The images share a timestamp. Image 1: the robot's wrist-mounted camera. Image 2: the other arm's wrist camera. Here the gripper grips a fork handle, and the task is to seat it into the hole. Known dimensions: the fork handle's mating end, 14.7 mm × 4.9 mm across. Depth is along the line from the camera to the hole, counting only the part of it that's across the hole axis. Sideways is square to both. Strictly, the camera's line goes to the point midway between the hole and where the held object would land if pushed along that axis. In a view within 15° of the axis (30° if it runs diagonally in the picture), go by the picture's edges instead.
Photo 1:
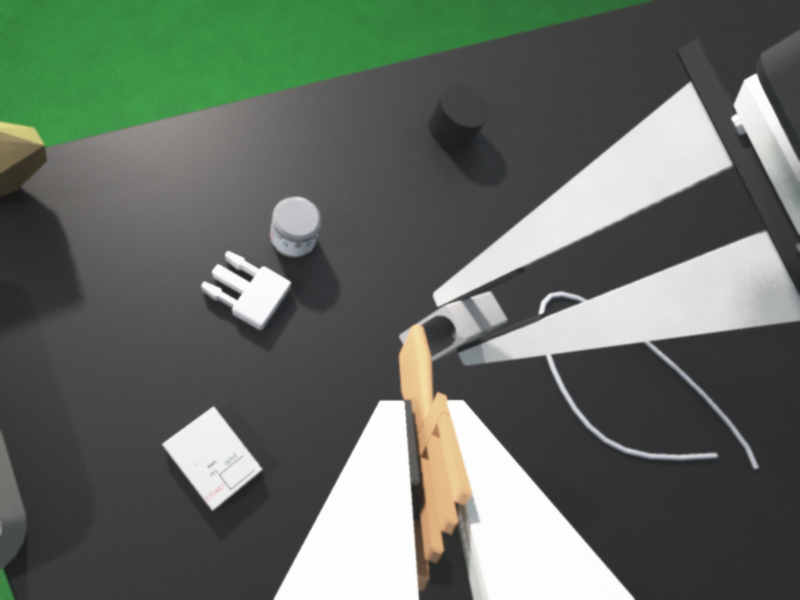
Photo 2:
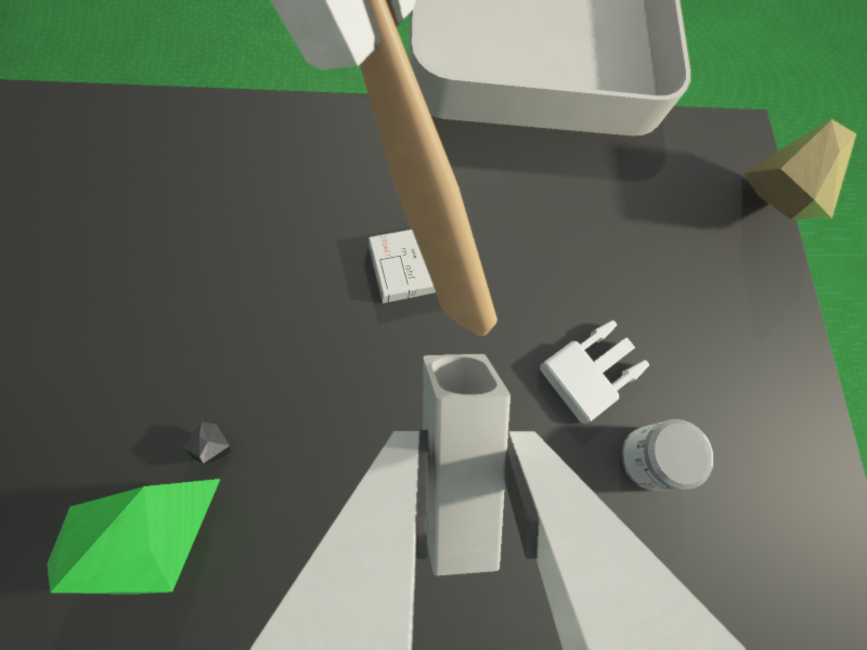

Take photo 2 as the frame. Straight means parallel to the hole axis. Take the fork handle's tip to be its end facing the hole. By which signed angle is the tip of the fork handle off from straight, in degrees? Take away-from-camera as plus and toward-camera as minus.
+30°
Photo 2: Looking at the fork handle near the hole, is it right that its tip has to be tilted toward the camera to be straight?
Yes
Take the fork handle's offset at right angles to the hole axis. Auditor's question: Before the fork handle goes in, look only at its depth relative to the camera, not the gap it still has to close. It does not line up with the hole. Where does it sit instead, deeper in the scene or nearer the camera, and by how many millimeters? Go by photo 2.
Deeper in the scene, 2.0 mm
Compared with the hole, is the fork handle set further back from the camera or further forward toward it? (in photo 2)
Further back
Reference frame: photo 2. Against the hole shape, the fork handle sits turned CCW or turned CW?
CCW
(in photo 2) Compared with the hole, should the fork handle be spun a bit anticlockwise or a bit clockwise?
clockwise
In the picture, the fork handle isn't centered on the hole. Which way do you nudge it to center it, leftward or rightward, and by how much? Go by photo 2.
Leftward, 1.6 mm
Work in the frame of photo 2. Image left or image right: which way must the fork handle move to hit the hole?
Image left
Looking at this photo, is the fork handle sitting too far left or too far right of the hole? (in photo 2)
It's sitting too far right.
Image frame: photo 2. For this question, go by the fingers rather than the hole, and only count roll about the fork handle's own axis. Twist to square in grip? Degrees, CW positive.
-23°
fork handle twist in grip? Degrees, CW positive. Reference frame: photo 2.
+23°
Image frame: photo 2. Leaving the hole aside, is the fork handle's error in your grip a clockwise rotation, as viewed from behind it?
Yes
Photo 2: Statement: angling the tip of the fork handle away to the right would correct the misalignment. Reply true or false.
false
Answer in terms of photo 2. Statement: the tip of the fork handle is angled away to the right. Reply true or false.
true
